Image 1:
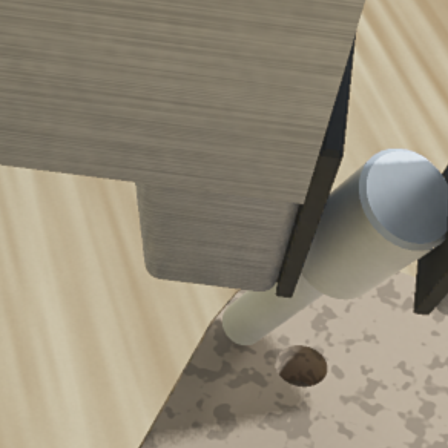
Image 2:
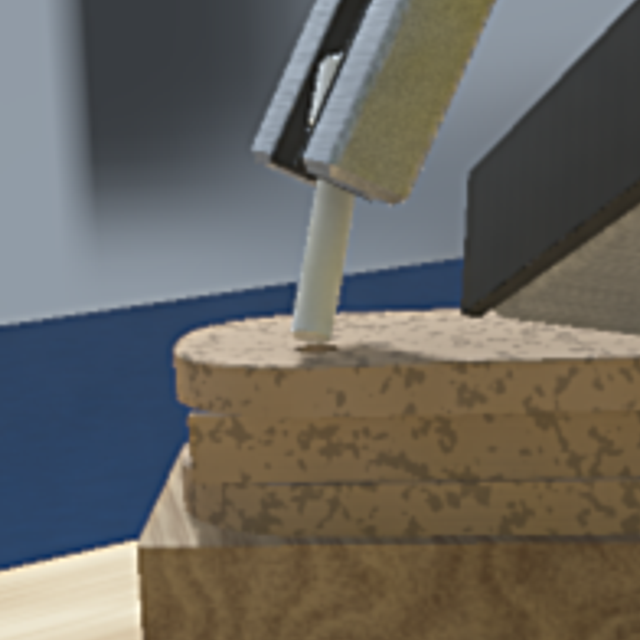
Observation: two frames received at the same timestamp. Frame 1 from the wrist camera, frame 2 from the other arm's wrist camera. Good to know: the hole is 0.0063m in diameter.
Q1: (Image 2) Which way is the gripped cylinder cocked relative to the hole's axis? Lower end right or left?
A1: Left
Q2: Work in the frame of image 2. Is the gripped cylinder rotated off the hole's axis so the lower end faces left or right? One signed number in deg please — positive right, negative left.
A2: -12
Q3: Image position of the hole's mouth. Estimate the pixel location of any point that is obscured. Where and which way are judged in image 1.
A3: [301, 365]
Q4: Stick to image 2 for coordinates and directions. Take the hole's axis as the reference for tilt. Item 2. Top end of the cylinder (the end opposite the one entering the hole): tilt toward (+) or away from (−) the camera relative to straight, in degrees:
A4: -24°
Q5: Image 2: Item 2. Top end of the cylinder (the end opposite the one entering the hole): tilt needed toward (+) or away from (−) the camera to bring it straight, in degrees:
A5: 24°
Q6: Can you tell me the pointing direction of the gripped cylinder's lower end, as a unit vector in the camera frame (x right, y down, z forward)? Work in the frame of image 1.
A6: [-0.40, 0.33, 0.85]
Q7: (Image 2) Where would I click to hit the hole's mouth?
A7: [317, 348]
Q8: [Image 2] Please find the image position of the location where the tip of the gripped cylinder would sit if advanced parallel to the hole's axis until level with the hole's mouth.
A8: [311, 359]
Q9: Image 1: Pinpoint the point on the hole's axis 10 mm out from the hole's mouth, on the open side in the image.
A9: [313, 311]
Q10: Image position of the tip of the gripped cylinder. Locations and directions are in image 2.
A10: [310, 338]
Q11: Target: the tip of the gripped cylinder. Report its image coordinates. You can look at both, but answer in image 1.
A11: [242, 324]
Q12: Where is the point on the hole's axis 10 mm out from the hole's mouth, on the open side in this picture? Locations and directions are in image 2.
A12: [313, 276]
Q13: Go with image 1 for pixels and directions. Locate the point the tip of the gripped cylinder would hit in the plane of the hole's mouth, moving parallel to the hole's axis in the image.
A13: [239, 339]
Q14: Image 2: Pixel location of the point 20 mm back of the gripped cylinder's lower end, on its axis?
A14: [334, 197]
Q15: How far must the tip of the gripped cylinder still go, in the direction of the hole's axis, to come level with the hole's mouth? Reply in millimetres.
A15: 2.8 mm
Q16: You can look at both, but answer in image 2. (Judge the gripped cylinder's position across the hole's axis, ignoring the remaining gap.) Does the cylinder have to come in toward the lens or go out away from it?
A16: out
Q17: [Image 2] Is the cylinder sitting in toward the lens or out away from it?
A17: in
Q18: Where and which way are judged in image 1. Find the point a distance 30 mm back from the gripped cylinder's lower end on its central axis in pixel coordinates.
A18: [362, 233]
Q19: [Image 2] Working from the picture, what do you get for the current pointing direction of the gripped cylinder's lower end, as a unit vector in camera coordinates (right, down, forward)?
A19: [-0.21, 0.94, -0.28]
